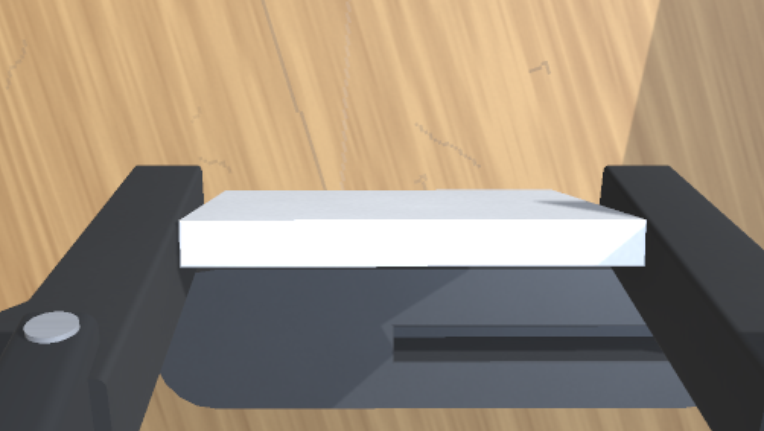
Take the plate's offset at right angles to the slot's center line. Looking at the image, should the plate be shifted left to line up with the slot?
No

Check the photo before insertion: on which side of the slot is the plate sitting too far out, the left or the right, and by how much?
The left, 29.0 mm

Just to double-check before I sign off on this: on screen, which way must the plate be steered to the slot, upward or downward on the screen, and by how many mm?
Downward, 24.6 mm

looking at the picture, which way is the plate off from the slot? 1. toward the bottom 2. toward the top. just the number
2
